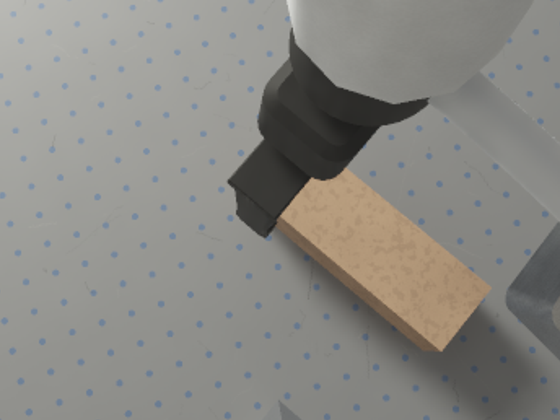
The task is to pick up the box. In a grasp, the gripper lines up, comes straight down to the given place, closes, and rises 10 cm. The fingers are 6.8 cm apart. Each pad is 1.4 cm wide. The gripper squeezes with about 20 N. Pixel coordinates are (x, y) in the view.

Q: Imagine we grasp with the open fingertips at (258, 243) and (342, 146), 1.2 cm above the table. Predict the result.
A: It's held firmly, and lifts cleanly.
